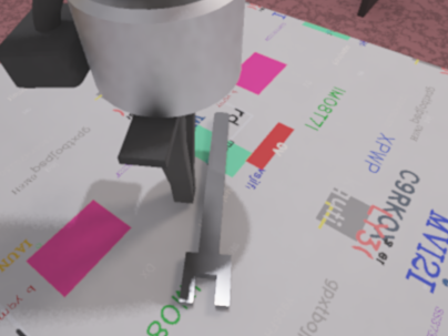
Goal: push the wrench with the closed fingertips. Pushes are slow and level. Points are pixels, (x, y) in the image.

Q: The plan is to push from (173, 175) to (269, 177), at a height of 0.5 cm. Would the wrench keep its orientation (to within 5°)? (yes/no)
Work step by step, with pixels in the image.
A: In the image, it goes mostly right.
The center of mass is at (213, 200).
The push's line passes above the center of mass.
Pushing right, above the center of mass, turns it clockwise.
Answer: no
